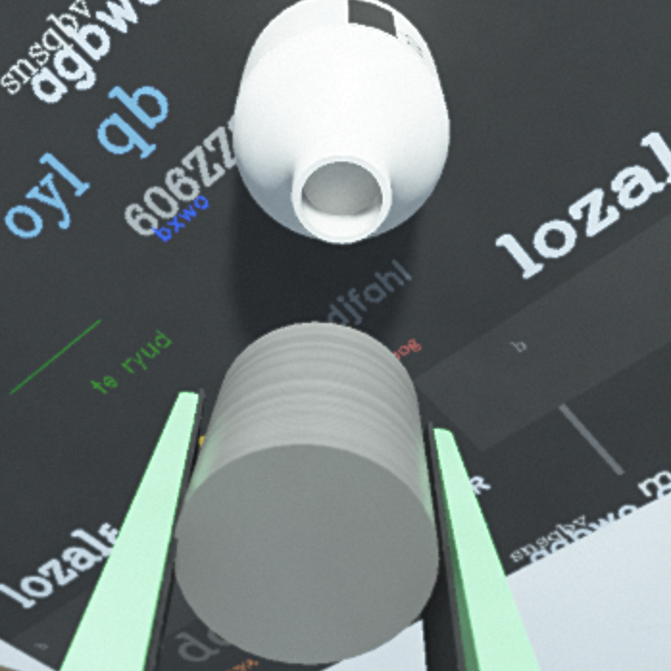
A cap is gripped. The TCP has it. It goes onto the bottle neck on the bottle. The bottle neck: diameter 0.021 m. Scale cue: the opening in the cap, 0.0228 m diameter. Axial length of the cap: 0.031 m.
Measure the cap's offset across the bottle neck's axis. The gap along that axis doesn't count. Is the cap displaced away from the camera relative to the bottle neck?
No

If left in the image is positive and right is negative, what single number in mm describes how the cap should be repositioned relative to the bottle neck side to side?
-4 mm

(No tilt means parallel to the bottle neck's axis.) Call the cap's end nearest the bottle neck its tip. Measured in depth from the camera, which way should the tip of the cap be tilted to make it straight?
Toward the camera

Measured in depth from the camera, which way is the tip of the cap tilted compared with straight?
Away from the camera

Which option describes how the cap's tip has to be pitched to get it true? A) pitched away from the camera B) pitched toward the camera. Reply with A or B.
B
